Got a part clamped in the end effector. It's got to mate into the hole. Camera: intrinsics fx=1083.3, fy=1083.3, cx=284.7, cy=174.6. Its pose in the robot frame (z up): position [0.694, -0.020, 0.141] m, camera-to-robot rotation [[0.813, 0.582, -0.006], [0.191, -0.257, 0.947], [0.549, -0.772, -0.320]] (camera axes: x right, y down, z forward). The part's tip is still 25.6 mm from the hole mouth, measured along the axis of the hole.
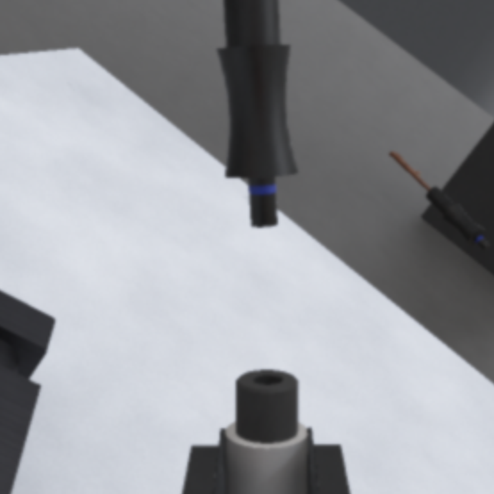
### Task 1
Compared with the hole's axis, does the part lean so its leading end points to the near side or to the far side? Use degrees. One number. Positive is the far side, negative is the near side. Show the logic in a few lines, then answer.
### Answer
If it were straight, the part would be seen about 78° from end-on
It's seen about 82° from end-on
Its back end leans 82 - 78 = 4° to the far side, so its leading end points to the near side
Answer: -4
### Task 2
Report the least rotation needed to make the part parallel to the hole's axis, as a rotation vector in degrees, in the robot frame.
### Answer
[2, 5, 1]
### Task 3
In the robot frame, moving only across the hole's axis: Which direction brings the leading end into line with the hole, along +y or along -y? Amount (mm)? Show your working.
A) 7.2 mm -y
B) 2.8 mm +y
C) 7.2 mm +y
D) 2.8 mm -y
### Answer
Move right ≈ 0.7 mm, along [0.82, 0.20, 0.54]
Move to the far side ≈ 7.3 mm, along [-0.11, 0.97, -0.20]
y: 0.7 × 0.2 + 7.3 × 0.97 = 7.2 mm
Answer: C
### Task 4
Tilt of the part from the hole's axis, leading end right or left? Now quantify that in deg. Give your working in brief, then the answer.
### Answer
Leading end at (264, 225)
20 mm back along its center line: (255, 85)
If it were straight, that would be at (265, 86)
The difference has a component of 9.9 px left
At about 7.11 px/mm, that's 9.9 / 7.11 = 1.4 mm
Its back end leans asin(1.4 / 20) = 4° that way, so its leading end points right
Answer: 4° right
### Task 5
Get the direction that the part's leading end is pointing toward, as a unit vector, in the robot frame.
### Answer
[0.62, -0.15, -0.77]
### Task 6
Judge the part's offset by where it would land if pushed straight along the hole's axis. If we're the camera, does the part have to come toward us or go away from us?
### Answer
away from us
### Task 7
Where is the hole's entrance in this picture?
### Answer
(267, 379)
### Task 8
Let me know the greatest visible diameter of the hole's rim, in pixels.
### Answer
29
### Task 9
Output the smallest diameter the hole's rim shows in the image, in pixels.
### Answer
10
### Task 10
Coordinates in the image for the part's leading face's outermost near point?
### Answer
(264, 227)
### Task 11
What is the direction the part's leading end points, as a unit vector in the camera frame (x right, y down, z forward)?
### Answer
[0.06, 0.99, 0.10]
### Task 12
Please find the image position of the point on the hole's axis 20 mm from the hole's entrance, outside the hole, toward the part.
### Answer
(268, 252)
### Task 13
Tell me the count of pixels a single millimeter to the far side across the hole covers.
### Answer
2.3
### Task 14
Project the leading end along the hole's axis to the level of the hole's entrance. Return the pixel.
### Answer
(262, 396)
